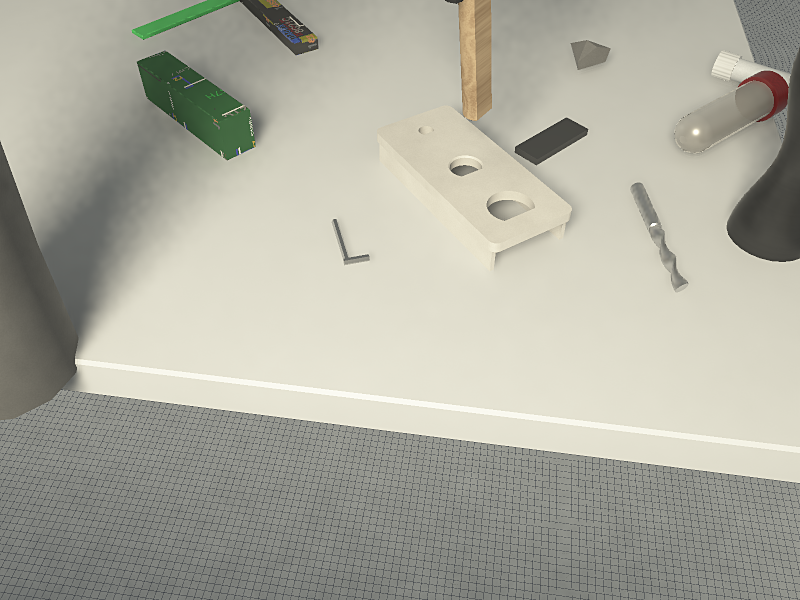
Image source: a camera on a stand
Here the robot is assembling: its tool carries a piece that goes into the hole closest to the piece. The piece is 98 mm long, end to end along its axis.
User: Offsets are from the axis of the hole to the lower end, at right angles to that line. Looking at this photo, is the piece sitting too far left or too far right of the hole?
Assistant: It's sitting too far right.
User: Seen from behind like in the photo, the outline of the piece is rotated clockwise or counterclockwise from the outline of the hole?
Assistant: counterclockwise
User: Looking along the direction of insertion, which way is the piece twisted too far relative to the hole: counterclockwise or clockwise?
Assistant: counterclockwise
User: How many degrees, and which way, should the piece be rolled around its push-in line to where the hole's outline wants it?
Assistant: 18° clockwise.
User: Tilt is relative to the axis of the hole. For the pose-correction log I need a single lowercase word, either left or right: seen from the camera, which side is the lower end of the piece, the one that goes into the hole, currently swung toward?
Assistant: right
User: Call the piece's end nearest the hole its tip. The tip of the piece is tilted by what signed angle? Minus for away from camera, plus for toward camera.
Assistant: -3°
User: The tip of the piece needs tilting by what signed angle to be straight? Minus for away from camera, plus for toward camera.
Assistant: +3°
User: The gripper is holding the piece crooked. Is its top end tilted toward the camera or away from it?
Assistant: toward
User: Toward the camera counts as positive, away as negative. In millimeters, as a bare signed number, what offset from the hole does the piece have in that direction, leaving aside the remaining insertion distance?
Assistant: -6.6
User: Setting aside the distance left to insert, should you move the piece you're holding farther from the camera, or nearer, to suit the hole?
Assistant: Nearer
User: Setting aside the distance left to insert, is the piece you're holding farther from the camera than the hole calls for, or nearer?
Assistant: Farther
